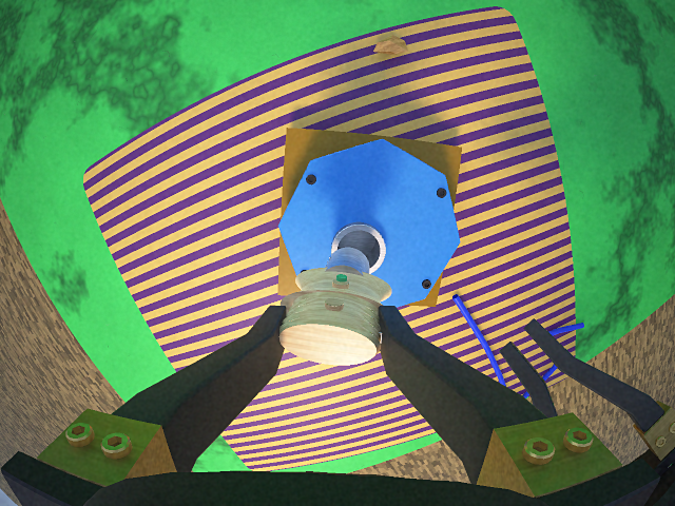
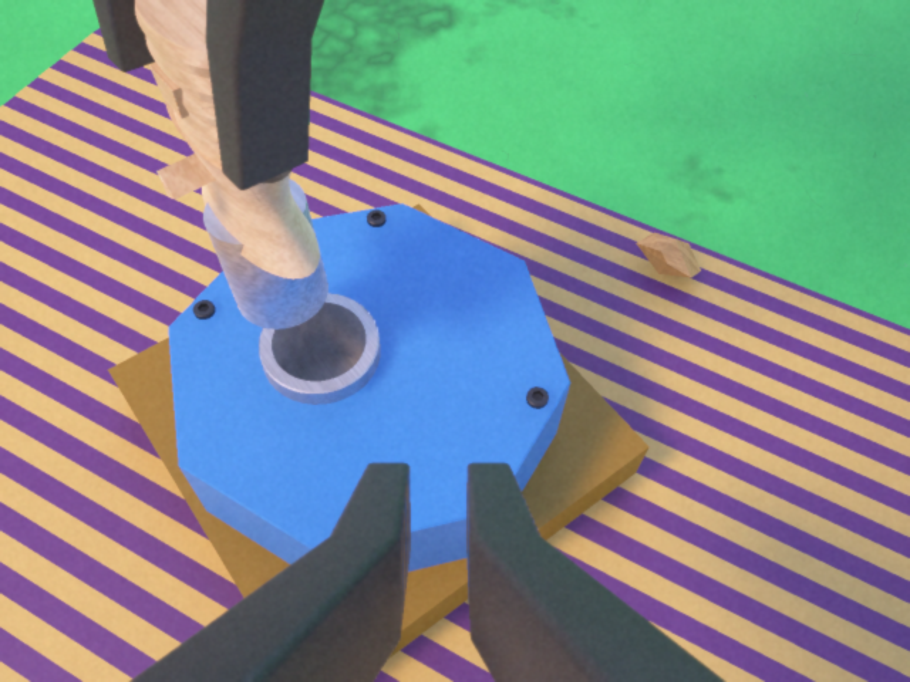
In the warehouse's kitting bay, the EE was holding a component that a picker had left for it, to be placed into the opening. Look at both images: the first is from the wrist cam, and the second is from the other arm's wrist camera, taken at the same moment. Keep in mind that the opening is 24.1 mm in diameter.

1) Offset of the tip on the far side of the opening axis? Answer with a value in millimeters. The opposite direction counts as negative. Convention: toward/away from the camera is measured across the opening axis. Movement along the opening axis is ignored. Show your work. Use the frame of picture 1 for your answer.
Picture 1: tip at [348, 267], opening at [358, 251]
Picture 2: tip at [283, 295], opening at [319, 340]
Let g be the gap along the axis, d the offset away from picture 1's camera, and s the offset to the right in picture 1
s ≈ -6.7 mm
In picture 1 it looks 6.9 mm out along the axis: 0.3 g + 0.95 d + 0.06 s = 6.9
In picture 2 it looks 12.3 mm out along the axis: 0.55 g - 0.48 d - 0.68 s = 12.3
Solving: g = 16.3 mm, d = 2.5 mm
=> 2.5
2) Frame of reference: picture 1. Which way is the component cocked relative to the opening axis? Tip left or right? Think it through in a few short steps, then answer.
Tip at [348, 267]
50 mm back along its center line: [336, 311]
If it were straight, that would be at [352, 311]
The difference has a component of 15.6 px left
At about 2.65 px/mm, that's 15.6 / 2.65 = 5.9 mm
Its rear end leans asin(5.9 / 50) = 7° that way, so its tip points right
=> right
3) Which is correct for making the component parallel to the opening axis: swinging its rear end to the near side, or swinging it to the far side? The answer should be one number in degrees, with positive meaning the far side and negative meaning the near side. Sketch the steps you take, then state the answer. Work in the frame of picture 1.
If it were straight, the component would be seen about 20° from end-on
It's seen about 20° from end-on
Its rear end leans 20 - 20 = 0°
=> 0
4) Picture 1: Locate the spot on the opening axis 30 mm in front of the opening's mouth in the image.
[362, 269]
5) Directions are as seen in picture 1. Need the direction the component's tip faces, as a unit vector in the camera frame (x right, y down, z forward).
[0.12, -0.29, 0.95]
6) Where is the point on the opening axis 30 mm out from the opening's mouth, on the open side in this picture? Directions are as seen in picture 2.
[303, 268]
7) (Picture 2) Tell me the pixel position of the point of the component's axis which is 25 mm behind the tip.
[258, 219]
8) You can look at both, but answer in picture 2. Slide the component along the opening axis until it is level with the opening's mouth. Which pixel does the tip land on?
[293, 332]
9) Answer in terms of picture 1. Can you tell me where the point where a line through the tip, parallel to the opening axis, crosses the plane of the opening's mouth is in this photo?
[347, 257]
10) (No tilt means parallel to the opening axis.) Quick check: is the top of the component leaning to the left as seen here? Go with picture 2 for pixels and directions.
Yes.
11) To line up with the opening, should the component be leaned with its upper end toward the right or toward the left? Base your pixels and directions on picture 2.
Its upper end should be leaned toward the right.
